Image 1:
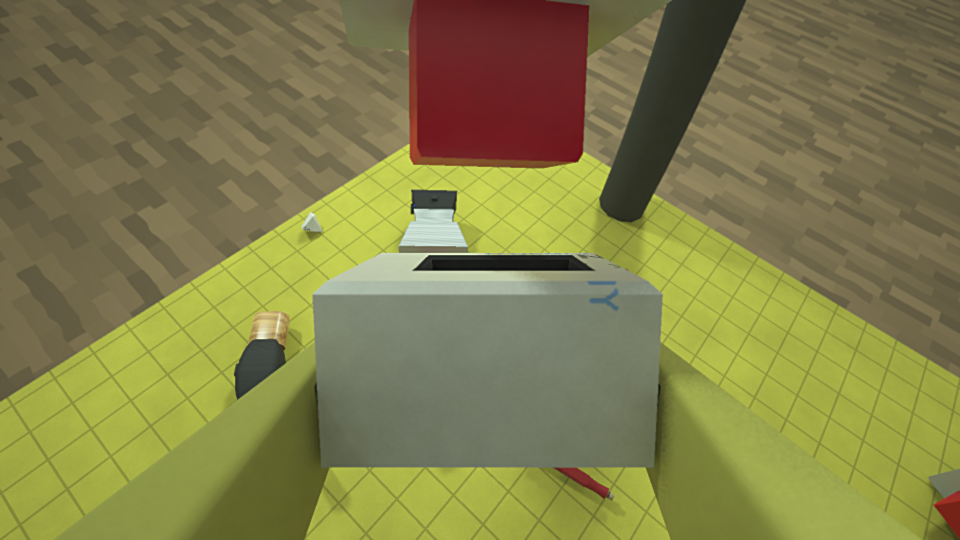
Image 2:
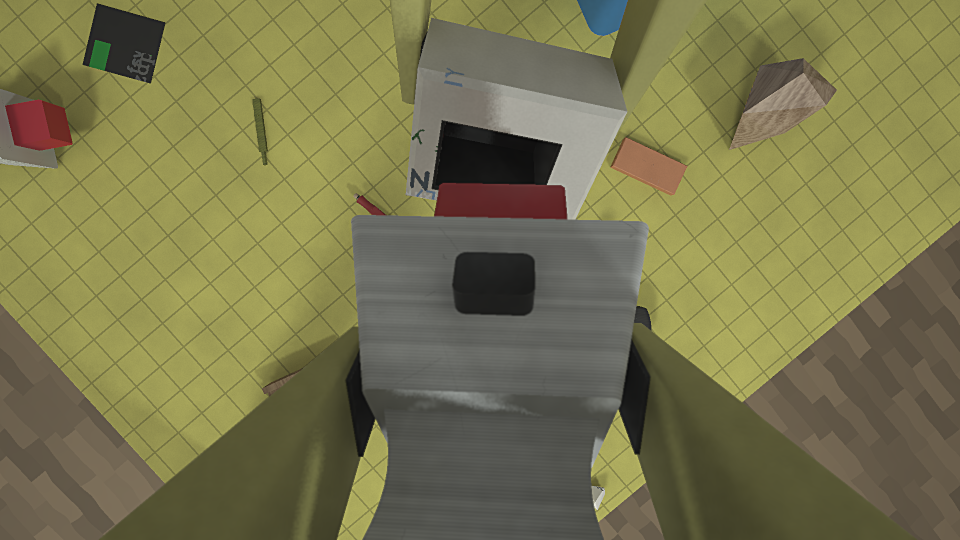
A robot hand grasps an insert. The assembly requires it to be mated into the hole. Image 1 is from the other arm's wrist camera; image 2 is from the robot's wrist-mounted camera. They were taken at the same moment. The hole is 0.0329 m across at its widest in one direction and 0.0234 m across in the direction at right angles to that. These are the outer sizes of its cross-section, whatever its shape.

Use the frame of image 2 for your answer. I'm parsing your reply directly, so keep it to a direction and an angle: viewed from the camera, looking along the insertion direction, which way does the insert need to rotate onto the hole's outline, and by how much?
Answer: clockwise 13°
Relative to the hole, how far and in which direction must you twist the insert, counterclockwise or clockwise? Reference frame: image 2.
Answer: Twist it 13° clockwise.
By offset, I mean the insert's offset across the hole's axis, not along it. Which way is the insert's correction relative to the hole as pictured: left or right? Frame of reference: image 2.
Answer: Left
